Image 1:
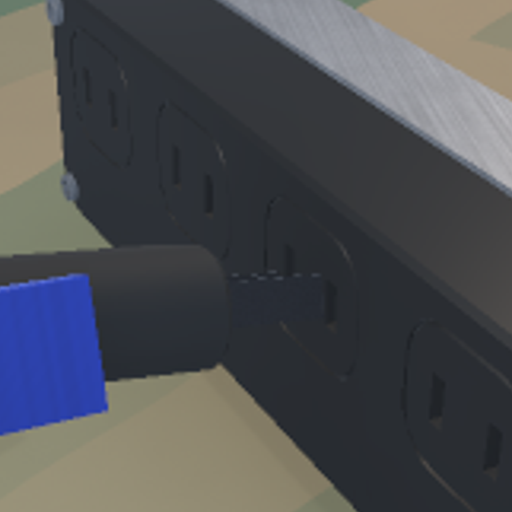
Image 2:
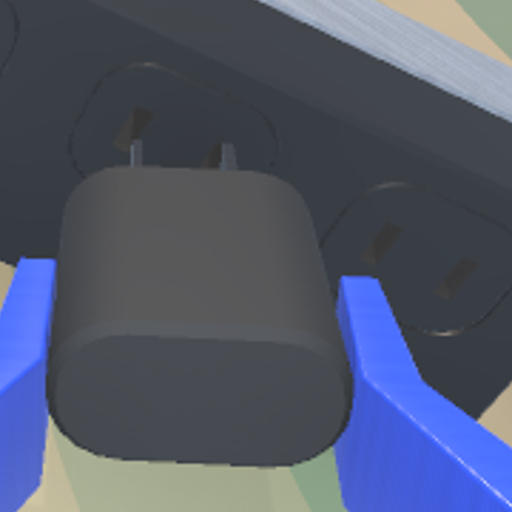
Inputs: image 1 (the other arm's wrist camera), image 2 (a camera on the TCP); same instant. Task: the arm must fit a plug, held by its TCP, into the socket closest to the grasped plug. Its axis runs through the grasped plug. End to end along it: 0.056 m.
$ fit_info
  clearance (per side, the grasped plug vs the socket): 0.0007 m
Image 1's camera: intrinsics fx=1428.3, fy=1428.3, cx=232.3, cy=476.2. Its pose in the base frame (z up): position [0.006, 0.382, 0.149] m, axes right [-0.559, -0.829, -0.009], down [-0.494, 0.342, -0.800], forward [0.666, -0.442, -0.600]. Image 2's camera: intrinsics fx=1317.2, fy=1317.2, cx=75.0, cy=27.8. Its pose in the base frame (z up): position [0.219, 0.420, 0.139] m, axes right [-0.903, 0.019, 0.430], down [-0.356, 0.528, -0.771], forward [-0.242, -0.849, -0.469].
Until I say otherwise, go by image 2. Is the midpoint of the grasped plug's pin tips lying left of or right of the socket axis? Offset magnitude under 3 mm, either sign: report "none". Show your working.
Tip at [181, 160], socket at [172, 148]
Gap along the axis ≈ 2.3 mm
Pushed straight in, it lands at [181, 151]
Its miss has a component of 9.1 px right
Scale that way ≈ 7.04 px/mm
Offset = 9.1 / 7.04 = 1.3 mm
=> none
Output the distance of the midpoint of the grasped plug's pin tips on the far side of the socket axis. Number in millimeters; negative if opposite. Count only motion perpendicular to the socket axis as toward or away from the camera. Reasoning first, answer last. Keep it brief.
Image 2: tip at [181, 160], socket at [172, 148]
Image 1: tip at [300, 294], socket at [309, 287]
Let g be the gap along the axis, d the offset away from image 2's camera, and s the offset to the right in image 2
s ≈ 1.3 mm
In image 2 it looks 1.7 mm out along the axis: 0.56 g + 0.83 d - 0.01 s = 1.7
In image 1 it looks 1.5 mm out along the axis: 0.9 g + 0.06 d - 0.43 s = 1.5
Solving: g = 2.3 mm, d = 0.5 mm
=> 0.5
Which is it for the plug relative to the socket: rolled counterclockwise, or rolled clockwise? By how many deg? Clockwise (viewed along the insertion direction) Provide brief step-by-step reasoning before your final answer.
Across its tip, its midline runs from [130, 158] to [231, 163]
Matched to the socket, that would run from [136, 139] to [225, 181]
So it's rolled about 24° counterclockwise
=> 24° counterclockwise
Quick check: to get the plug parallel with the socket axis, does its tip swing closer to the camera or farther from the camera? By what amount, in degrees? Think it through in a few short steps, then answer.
If it were straight, the plug would be seen about 34° from end-on
It's seen about 26° from end-on
Its tail end leans 34 - 26 = 8° closer to the camera, so its tip points farther from the camera
=> 8° closer
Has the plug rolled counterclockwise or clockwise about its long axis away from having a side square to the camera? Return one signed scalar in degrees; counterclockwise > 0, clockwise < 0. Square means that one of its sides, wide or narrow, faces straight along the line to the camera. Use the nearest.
-7
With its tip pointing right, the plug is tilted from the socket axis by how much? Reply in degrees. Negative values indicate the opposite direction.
-3
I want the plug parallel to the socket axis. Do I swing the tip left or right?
Right
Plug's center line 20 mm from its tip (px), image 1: [177, 306]
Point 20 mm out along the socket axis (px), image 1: [187, 318]
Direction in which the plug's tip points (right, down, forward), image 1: [0.89, -0.14, 0.43]
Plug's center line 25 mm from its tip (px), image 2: [187, 249]
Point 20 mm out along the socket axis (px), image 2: [167, 234]
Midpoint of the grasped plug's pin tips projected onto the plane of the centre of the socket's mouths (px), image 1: [314, 290]
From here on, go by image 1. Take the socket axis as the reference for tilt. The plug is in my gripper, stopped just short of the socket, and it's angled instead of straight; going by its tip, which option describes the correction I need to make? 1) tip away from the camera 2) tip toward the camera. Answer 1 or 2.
2
